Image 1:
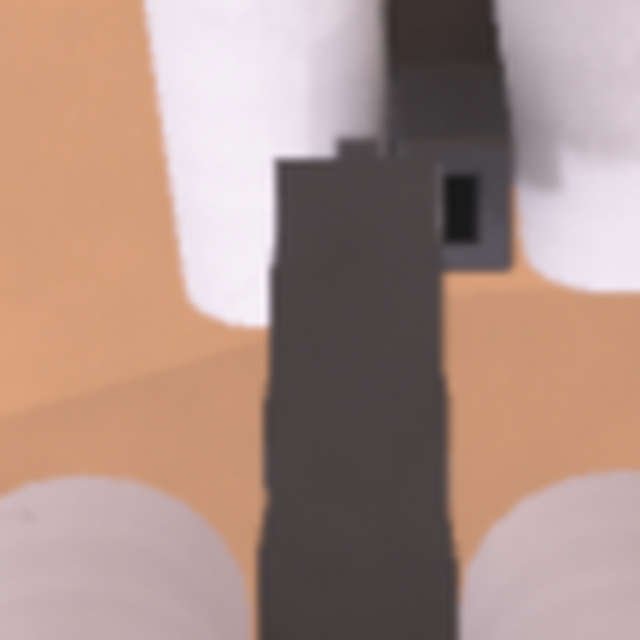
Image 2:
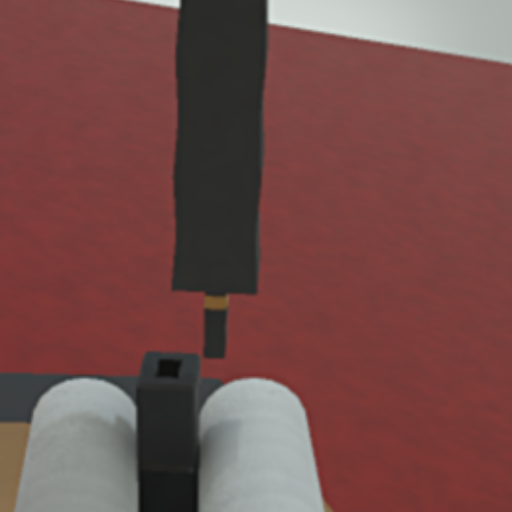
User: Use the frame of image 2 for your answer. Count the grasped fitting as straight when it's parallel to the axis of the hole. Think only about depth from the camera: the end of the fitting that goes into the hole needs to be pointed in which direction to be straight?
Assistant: Away from the camera

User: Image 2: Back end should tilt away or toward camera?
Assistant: toward

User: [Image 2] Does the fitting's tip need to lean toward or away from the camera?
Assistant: It needs to lean away from the camera.

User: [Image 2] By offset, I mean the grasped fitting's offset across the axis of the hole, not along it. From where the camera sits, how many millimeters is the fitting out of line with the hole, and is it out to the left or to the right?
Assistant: 5 mm, to the right

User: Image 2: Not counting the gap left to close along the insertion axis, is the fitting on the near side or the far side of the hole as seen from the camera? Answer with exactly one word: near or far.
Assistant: near
